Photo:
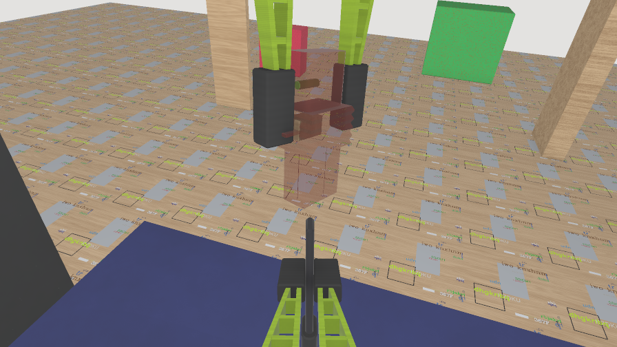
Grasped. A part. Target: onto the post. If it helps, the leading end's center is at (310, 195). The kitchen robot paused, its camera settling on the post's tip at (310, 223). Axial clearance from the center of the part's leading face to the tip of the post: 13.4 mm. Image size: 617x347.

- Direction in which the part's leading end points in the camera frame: [-0.05, 0.91, 0.40]
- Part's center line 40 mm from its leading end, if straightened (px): (311, 74)
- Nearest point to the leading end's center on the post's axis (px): (310, 189)
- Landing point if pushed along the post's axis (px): (310, 230)

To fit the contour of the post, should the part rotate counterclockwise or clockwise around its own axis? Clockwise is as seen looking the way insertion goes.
Counterclockwise

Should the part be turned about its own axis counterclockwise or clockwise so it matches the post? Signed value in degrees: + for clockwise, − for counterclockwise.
-41

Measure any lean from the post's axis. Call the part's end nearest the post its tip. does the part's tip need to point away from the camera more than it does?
no

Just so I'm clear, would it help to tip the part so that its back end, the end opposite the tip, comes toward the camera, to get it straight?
No

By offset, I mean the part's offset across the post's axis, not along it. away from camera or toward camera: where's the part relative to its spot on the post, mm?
toward camera, 5.2 mm

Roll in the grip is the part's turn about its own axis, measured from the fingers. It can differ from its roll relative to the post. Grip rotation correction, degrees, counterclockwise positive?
-7°

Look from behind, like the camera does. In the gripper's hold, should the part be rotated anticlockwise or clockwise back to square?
It should be rotated clockwise by 7 degrees.
